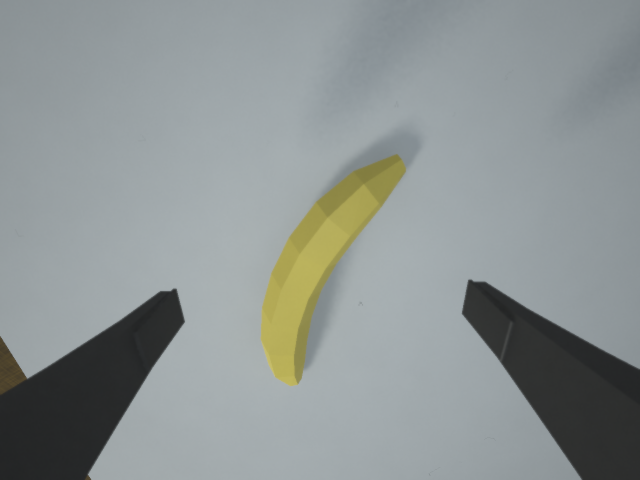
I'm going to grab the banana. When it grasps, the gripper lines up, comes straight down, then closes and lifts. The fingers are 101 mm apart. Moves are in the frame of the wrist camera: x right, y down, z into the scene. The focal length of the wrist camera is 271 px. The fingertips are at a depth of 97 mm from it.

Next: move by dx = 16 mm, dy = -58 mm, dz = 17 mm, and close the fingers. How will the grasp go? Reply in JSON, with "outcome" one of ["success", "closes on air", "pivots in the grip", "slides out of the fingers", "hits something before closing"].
{"outcome": "closes on air"}

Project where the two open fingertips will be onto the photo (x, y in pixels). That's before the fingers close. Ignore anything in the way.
[240, 157] and [481, 149]

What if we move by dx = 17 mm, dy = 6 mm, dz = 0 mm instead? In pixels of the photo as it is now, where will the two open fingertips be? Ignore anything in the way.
[229, 321] and [512, 312]

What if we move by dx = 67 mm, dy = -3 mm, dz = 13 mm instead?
[362, 288] and [612, 281]
